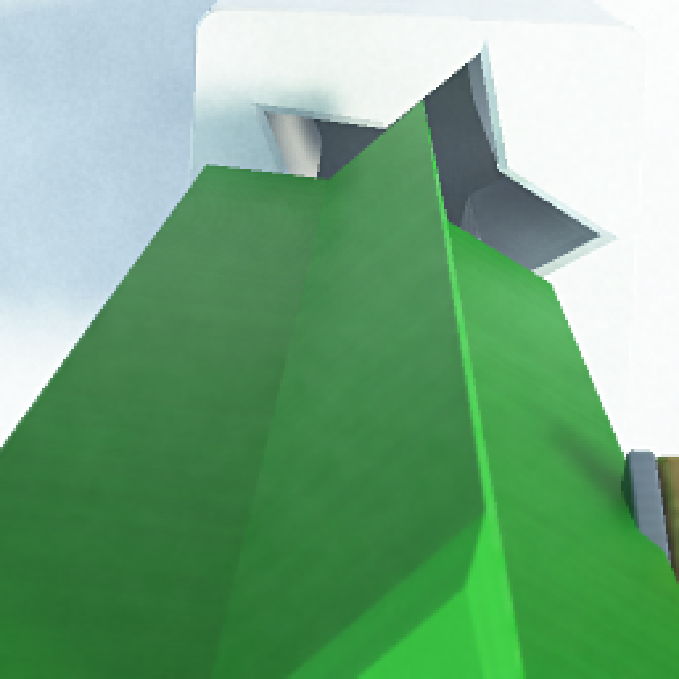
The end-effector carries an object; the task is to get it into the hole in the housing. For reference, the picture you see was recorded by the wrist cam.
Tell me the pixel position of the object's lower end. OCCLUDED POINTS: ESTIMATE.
x=360, y=277
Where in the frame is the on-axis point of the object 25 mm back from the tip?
x=355, y=334
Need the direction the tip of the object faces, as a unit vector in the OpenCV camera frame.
[0.01, -0.05, 1.00]
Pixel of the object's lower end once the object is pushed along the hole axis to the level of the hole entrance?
x=360, y=253
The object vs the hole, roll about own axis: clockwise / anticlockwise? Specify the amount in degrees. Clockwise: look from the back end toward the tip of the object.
Anticlockwise, 1°
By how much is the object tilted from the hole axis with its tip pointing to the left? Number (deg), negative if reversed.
-1
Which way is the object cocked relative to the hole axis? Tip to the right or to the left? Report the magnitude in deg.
Right, 1°
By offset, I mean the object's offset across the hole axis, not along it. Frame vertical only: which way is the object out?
Toward the bottom
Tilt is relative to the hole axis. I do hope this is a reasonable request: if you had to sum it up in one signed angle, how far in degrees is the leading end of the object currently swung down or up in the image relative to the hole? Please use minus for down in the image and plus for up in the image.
-3°
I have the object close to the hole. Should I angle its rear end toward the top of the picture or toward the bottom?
Bottom
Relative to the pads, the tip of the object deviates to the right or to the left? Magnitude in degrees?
Right, 1°
